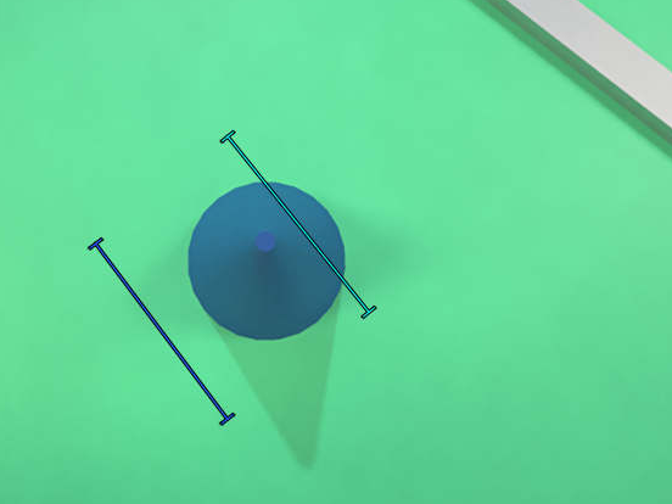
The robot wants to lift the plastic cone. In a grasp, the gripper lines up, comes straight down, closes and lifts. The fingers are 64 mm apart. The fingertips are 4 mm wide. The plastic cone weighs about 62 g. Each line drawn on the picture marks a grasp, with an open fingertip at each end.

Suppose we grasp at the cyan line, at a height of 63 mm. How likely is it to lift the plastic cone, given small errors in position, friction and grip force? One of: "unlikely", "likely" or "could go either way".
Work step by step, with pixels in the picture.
Open fingertips: [227, 136] and [368, 312]
Way in: clear.
Between the pads: nothing. They close 3 mm to the side of it.
Answer: unlikely
